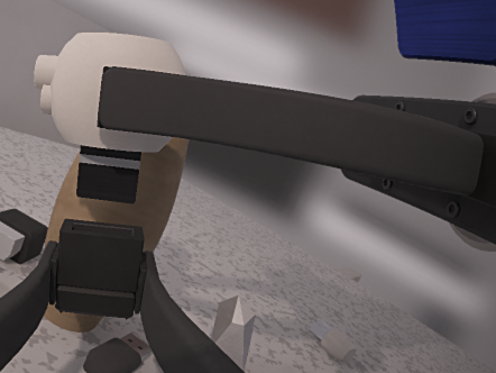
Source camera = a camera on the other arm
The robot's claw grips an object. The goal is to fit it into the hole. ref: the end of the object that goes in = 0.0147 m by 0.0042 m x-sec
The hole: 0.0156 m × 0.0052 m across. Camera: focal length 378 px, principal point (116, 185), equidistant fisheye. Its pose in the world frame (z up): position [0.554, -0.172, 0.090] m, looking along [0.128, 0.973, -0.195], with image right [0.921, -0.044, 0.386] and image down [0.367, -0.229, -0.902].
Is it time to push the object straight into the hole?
No. Twist the object 4° anticlockwise, as seen from its rear end. Then push it straight in.
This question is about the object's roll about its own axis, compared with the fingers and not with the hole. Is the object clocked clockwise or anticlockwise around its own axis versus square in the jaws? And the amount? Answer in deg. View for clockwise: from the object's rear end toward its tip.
Clockwise, 4°
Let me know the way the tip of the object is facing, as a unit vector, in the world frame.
[0.28, 0.00, -0.96]
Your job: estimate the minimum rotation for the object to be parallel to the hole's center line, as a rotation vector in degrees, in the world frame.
[0, 0, 0]
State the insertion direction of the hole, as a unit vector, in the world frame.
[0.28, 0.00, -0.96]
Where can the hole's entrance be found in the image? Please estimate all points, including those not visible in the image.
(102, 229)
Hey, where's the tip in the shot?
(106, 198)
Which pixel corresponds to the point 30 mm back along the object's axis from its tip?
(119, 77)
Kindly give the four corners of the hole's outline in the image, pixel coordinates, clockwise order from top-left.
(73, 222), (132, 228), (133, 235), (71, 229)
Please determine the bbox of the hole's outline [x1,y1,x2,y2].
[71, 222, 133, 235]
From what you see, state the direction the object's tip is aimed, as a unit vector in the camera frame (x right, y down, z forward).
[-0.11, 0.97, 0.23]
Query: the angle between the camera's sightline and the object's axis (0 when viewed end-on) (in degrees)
75°
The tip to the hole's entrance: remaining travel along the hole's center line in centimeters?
0.82 cm
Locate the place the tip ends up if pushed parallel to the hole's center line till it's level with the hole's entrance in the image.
(102, 229)
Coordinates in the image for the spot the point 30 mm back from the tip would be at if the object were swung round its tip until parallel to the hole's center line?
(119, 77)
